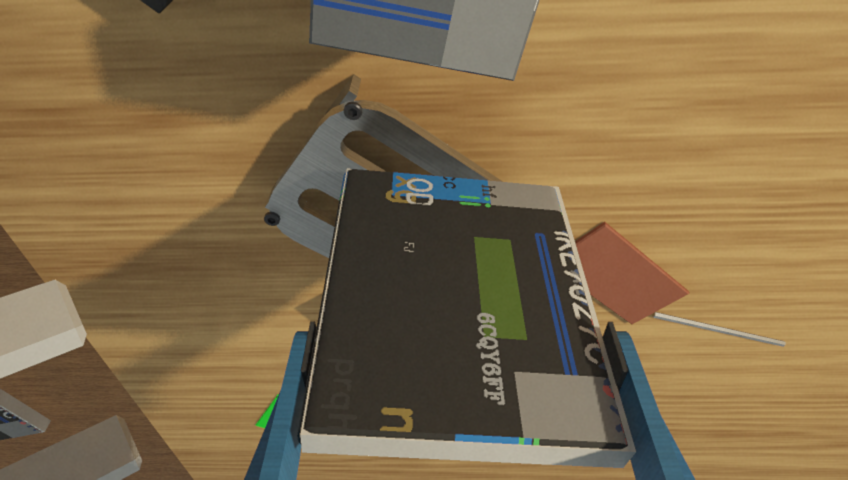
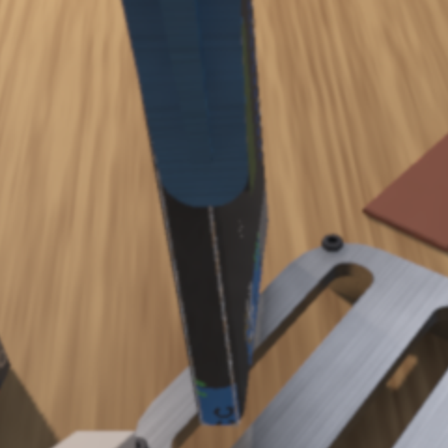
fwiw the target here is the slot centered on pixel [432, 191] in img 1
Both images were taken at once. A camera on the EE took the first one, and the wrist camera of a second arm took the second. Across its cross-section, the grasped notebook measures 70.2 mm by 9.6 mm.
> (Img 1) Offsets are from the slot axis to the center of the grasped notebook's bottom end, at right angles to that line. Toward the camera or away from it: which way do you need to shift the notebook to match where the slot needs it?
Away

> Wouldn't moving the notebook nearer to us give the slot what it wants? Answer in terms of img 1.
No

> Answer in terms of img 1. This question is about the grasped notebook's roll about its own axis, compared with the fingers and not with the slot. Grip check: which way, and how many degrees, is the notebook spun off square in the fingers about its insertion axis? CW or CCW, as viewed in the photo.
CW 6.1°

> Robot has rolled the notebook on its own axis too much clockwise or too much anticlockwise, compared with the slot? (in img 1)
anticlockwise

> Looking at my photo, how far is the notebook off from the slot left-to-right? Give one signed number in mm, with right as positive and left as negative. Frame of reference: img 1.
+6 mm

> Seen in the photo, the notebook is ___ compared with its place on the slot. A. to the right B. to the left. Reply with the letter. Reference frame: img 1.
A
